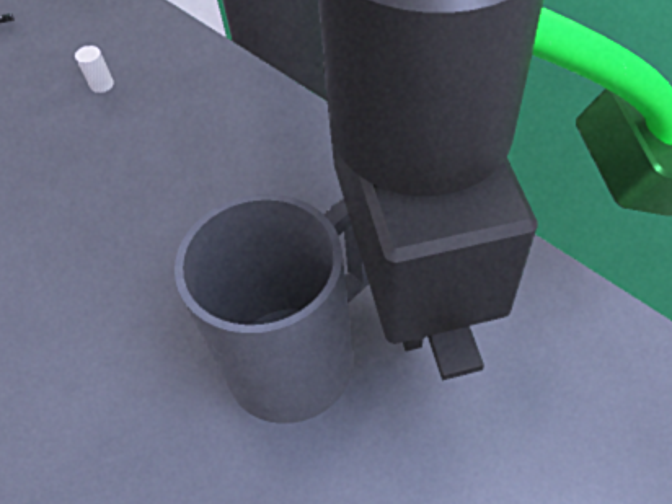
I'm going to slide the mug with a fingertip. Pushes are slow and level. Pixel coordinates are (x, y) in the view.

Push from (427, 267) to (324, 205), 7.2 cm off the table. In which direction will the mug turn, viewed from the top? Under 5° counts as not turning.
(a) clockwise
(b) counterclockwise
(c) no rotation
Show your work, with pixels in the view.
In the view, it goes mostly left.
The center of mass is at (287, 315). Projected to the push's height, it's at (280, 288).
The push's line passes above the center of mass.
Pushing left, above the center of mass, turns it counterclockwise.
Answer: b
